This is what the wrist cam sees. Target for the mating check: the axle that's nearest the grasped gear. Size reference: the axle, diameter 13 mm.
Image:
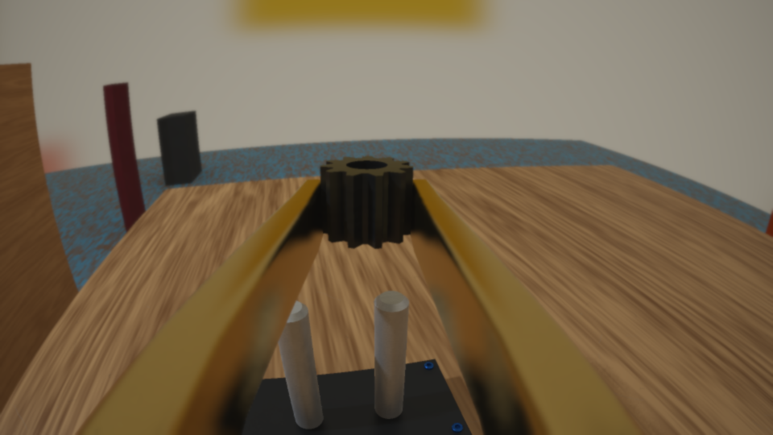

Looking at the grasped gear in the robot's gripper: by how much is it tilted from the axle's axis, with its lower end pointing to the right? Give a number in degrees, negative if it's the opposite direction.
0

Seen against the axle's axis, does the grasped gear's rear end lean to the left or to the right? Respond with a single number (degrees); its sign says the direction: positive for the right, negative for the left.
0

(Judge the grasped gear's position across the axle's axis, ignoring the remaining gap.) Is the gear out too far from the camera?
Yes

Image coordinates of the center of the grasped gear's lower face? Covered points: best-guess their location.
(366, 230)

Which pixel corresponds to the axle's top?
(391, 297)

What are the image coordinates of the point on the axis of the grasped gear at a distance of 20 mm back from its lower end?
(366, 173)

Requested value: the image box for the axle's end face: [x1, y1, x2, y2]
[379, 290, 403, 304]

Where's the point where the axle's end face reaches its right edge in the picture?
(403, 297)

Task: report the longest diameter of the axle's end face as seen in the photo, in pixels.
24 px

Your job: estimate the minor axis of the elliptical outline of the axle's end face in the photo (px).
13 px

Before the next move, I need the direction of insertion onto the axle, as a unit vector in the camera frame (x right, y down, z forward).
[-0.01, 0.93, 0.37]

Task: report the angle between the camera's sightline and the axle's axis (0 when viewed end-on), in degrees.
56 degrees

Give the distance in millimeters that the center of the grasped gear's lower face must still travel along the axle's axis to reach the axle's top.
26.0 mm

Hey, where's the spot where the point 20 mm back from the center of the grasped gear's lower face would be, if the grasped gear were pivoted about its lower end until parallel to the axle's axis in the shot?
(366, 174)

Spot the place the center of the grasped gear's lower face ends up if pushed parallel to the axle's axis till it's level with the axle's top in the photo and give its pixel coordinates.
(367, 294)
